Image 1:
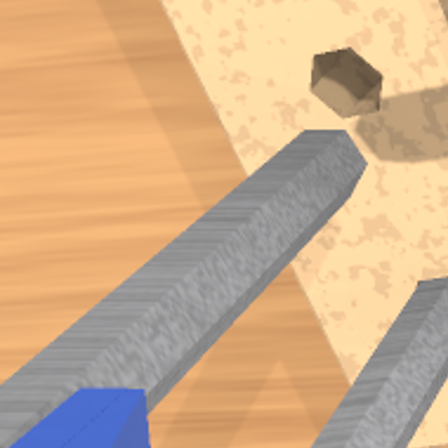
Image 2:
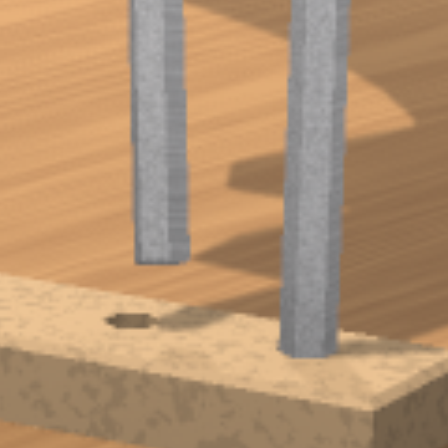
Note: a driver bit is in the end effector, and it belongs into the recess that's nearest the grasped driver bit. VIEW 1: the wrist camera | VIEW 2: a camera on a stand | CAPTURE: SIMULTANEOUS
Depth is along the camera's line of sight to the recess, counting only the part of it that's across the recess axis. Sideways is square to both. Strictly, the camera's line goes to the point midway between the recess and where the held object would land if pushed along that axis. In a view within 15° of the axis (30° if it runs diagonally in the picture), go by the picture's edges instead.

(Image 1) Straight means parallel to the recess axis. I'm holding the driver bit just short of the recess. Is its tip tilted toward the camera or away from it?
Away from the camera.
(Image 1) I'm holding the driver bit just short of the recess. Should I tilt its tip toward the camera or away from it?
Toward the camera.
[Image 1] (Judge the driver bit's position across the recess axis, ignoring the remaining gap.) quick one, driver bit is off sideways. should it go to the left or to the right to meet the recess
to the left
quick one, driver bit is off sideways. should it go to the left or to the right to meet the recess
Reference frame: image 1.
to the left
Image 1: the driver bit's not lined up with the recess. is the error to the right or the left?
to the right
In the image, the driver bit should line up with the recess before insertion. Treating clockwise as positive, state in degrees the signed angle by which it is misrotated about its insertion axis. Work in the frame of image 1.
+15.6°
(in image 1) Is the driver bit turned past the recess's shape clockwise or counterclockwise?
clockwise
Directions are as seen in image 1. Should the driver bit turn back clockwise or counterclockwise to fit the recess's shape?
counterclockwise
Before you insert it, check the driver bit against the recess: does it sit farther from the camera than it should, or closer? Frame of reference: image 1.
Farther
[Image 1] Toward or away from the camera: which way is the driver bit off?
Away from the camera
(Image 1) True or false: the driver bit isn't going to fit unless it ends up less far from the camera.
True
